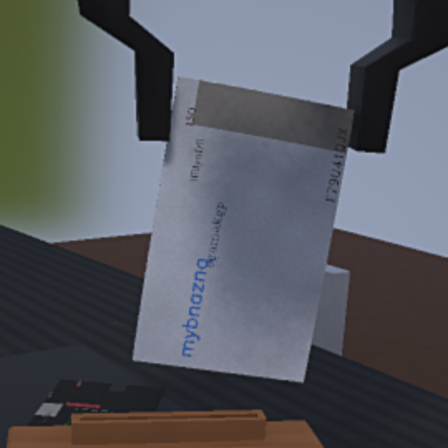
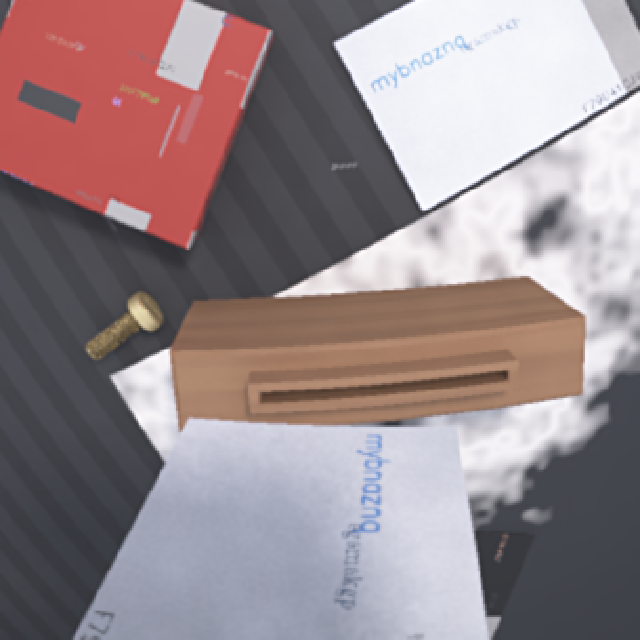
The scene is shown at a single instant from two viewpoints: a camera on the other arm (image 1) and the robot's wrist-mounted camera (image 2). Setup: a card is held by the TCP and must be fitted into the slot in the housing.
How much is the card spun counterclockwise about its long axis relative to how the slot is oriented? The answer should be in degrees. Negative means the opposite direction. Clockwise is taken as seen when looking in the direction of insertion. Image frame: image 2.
-2
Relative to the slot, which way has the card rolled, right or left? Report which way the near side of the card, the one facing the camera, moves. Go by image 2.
right
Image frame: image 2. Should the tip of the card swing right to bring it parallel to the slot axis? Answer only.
no
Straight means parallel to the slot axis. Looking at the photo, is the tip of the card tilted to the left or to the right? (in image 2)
To the right.
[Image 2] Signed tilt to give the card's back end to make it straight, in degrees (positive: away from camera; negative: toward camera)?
-4°
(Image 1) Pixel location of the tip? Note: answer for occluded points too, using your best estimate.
(219, 371)
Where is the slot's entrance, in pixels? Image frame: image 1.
(169, 416)
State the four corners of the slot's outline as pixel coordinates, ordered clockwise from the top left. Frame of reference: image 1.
(78, 416), (255, 413), (257, 416), (78, 420)
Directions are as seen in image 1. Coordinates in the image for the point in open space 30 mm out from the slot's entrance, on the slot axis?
(172, 323)
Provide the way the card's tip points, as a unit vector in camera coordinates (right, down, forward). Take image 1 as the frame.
[-0.17, 0.96, 0.24]
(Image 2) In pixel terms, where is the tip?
(320, 426)
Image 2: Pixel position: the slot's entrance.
(386, 390)
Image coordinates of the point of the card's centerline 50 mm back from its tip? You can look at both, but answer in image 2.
(288, 602)
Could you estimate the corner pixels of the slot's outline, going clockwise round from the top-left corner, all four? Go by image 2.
(259, 393), (508, 370), (508, 381), (260, 404)
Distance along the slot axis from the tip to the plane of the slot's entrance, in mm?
14.4 mm
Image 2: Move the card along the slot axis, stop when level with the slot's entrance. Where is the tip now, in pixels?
(317, 398)
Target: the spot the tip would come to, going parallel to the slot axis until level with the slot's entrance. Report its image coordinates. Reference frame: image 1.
(216, 414)
